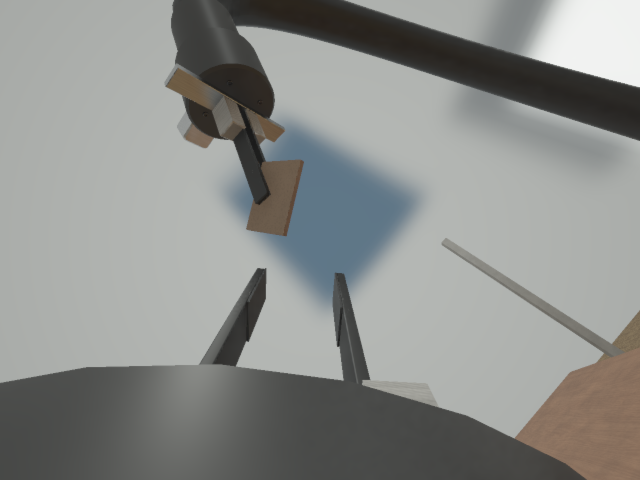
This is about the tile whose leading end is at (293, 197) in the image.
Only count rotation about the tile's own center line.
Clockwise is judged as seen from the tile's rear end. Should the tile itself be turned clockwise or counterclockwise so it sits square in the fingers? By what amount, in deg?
5° clockwise
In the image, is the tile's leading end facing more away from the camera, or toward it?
Toward
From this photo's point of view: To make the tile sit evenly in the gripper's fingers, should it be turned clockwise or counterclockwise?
Counterclockwise
